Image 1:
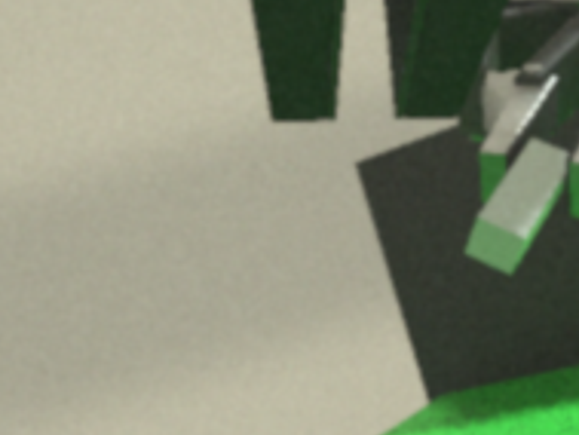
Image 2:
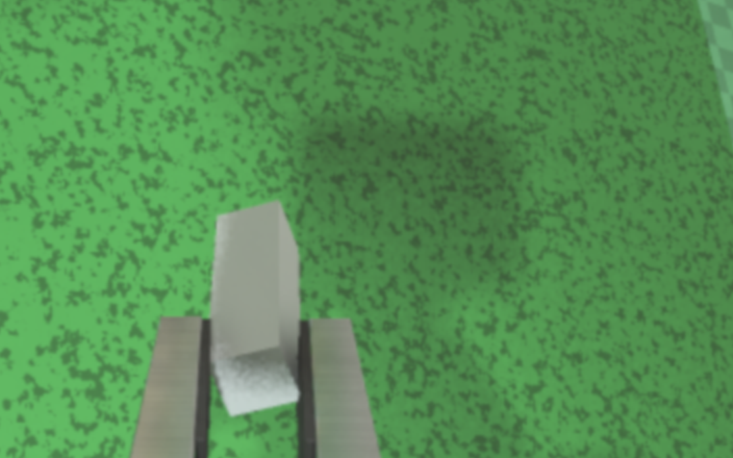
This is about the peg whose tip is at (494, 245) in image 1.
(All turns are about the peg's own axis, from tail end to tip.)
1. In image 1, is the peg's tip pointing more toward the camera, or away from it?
toward
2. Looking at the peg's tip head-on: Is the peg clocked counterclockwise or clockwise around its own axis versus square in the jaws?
clockwise
